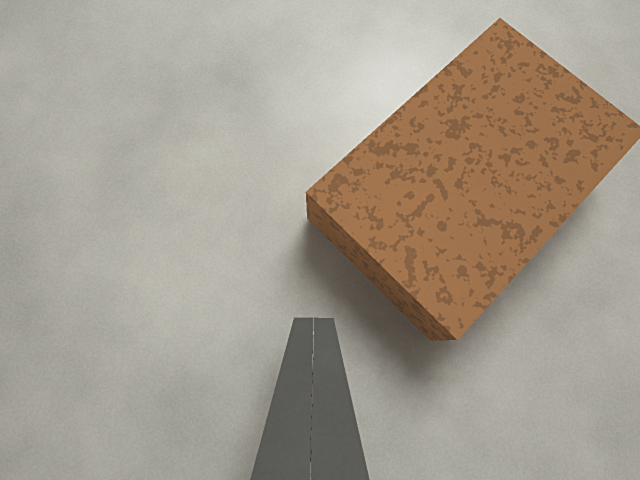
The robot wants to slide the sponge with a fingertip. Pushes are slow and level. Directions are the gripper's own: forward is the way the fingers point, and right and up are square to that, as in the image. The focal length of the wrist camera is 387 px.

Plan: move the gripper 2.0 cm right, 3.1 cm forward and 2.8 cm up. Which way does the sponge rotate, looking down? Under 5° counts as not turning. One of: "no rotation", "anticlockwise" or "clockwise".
clockwise
